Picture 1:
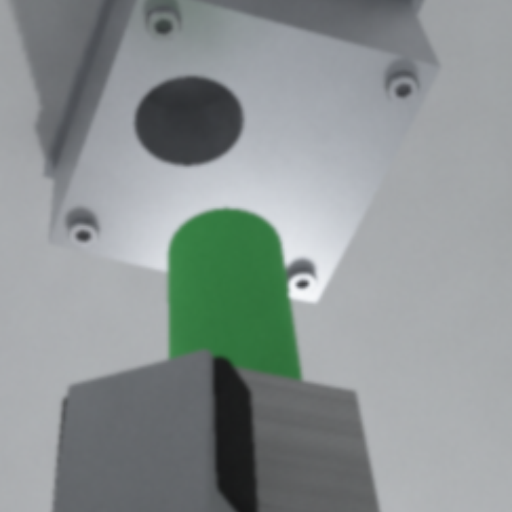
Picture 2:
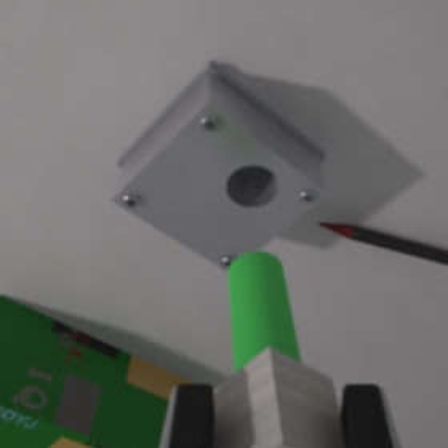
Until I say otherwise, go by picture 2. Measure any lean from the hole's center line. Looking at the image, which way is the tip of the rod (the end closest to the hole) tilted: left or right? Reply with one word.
left

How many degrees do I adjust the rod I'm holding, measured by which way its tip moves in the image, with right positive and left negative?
4°

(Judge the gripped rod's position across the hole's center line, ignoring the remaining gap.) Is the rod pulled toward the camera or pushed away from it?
pushed

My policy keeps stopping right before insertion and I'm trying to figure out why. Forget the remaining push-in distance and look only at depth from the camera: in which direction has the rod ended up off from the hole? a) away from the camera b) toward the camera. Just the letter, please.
a

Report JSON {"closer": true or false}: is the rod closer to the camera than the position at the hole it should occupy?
{"closer": false}
